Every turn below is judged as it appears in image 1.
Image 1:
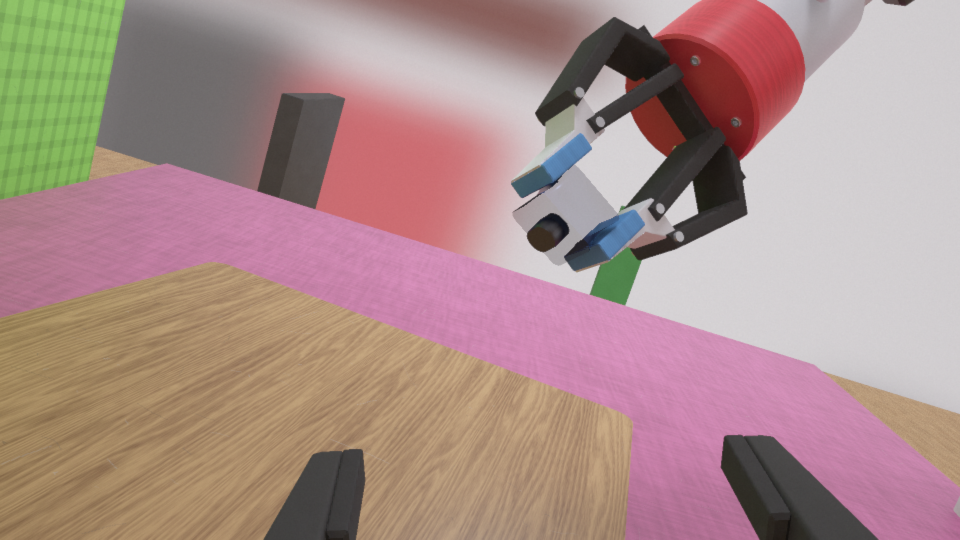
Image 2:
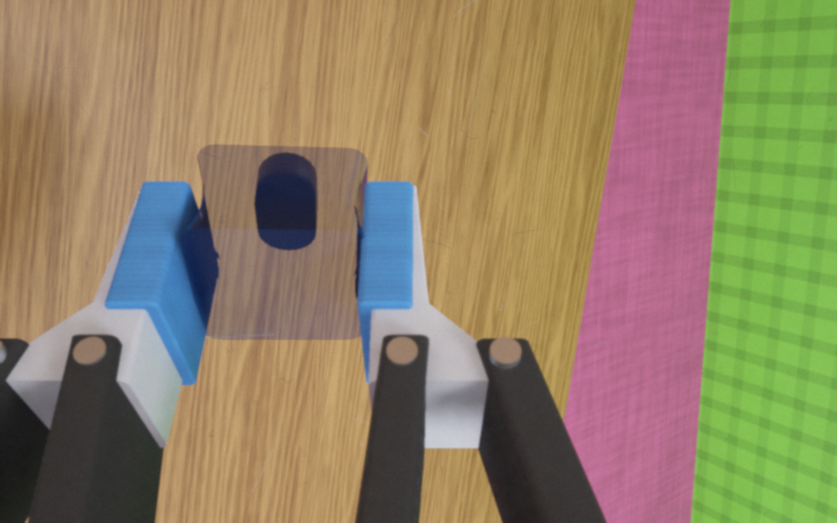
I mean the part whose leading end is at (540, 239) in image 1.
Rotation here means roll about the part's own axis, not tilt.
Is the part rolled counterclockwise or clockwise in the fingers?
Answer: counterclockwise

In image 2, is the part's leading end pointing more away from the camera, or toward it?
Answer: away

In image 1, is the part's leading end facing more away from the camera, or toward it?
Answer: toward

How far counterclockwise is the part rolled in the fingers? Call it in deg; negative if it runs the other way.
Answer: 4.6
